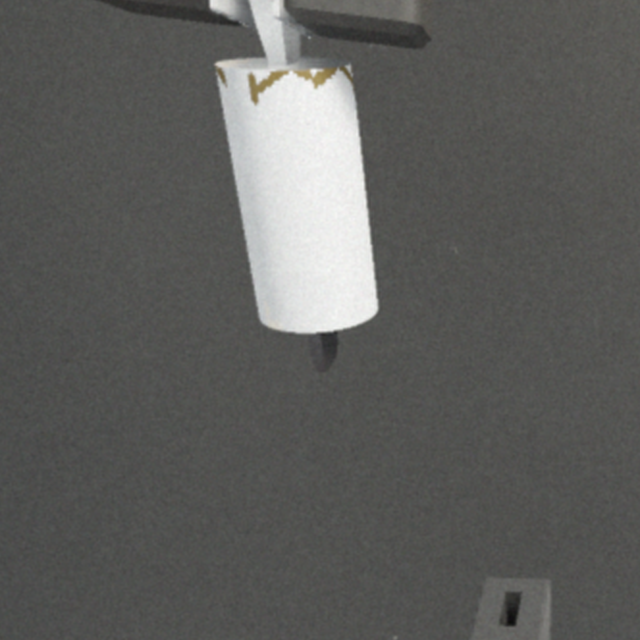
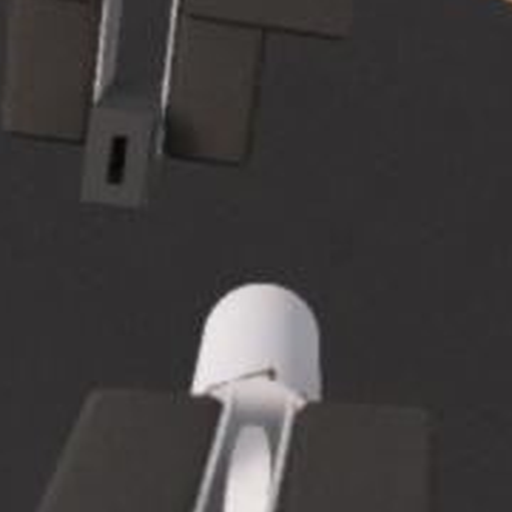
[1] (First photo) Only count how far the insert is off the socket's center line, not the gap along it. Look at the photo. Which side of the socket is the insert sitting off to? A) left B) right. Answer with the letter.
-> A

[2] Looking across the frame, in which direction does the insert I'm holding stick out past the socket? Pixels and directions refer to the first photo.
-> To the left.

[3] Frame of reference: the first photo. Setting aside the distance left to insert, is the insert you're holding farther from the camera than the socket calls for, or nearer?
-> Farther

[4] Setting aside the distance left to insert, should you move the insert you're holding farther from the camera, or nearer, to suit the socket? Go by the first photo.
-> Nearer

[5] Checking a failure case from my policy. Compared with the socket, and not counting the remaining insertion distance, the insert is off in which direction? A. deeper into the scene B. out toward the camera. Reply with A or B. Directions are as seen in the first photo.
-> A
